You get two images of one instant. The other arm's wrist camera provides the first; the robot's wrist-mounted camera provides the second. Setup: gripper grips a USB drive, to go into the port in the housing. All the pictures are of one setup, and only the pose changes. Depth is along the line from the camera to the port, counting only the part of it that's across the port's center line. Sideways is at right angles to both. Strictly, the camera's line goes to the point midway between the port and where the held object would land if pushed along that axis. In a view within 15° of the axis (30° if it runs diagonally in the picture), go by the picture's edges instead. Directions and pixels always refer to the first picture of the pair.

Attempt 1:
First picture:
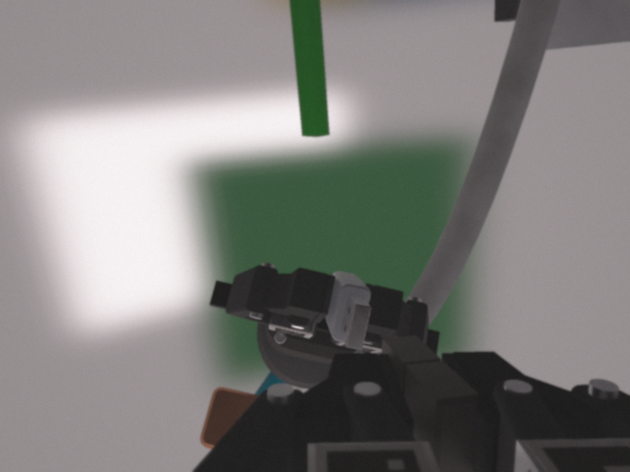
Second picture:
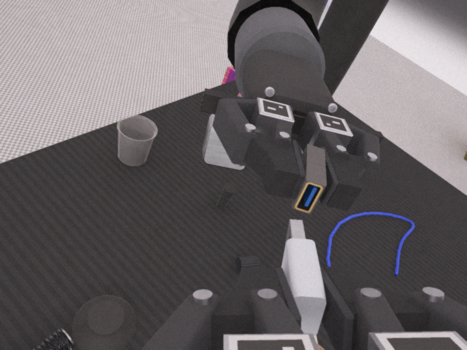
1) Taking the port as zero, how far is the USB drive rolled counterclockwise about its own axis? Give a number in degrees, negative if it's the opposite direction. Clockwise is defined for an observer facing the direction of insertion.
13
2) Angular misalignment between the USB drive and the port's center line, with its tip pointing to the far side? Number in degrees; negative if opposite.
-7
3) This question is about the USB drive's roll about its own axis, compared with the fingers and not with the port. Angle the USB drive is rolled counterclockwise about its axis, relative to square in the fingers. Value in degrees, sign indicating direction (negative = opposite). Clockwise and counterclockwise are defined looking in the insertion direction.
-2

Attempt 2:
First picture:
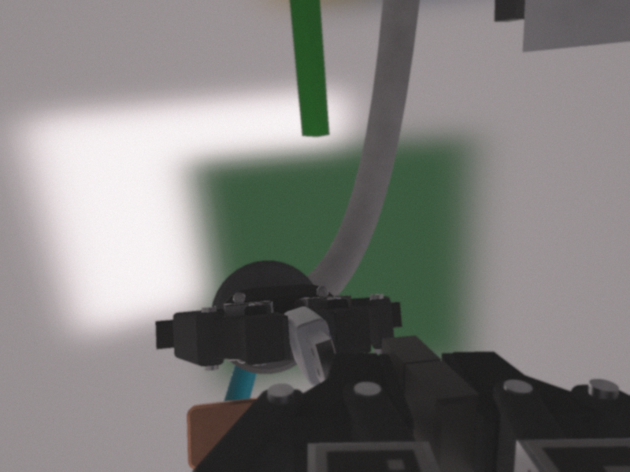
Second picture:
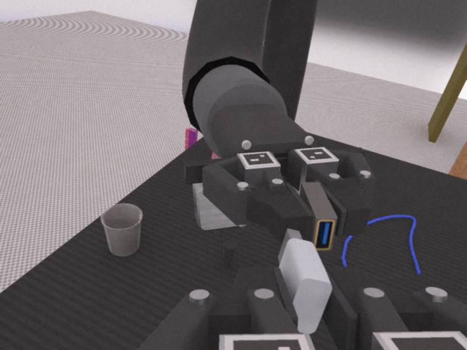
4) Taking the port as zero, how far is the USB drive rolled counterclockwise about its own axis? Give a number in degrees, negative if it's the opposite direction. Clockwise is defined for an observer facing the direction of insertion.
-13
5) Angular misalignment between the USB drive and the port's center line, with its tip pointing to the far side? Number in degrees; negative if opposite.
-7
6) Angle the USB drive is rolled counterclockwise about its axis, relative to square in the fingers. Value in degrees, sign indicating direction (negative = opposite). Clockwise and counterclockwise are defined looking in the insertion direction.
-14
